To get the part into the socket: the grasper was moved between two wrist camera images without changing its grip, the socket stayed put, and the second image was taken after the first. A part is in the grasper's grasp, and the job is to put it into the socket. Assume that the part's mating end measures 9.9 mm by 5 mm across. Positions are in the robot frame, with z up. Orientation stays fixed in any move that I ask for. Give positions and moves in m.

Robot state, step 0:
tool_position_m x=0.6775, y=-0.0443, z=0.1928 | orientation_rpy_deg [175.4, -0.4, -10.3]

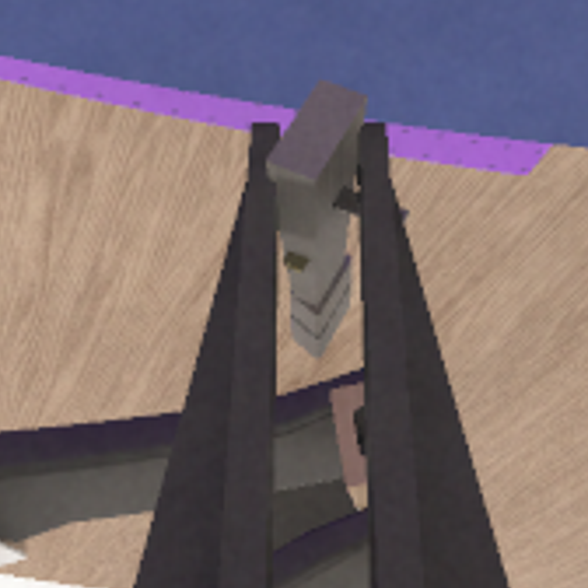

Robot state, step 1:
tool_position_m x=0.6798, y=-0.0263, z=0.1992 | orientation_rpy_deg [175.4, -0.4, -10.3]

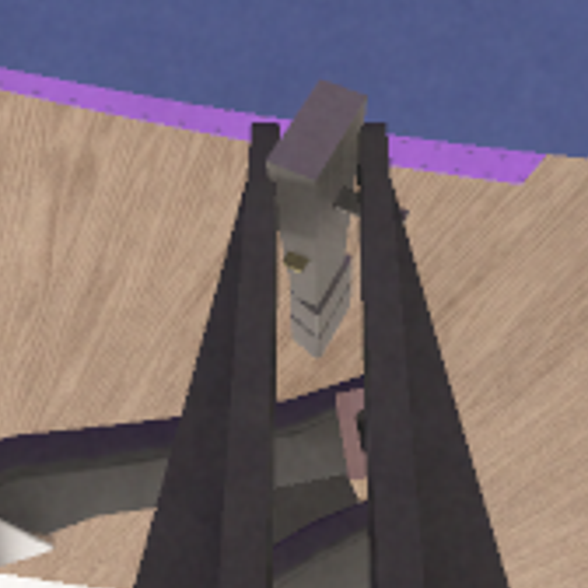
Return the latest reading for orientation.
[175.4, -0.4, -10.3]
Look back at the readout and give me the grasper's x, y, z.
x=0.6798, y=-0.0263, z=0.1992
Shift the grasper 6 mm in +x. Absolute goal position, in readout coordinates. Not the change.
x=0.6858, y=-0.0263, z=0.1992
